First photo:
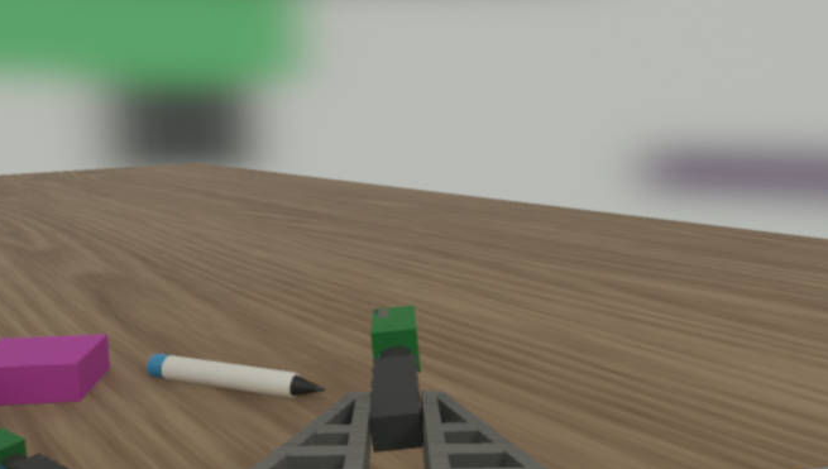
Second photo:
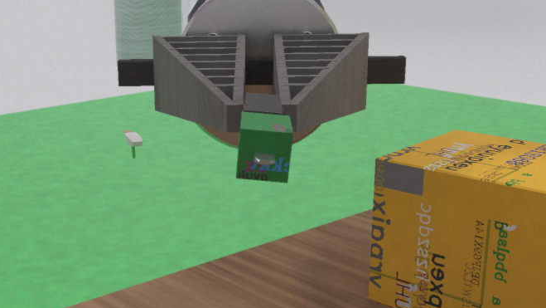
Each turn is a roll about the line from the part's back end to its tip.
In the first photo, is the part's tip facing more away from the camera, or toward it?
away
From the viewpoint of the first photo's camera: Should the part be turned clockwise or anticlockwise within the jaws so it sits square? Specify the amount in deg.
5.4° clockwise
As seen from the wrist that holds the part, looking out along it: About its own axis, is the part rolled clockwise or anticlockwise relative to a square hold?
anticlockwise
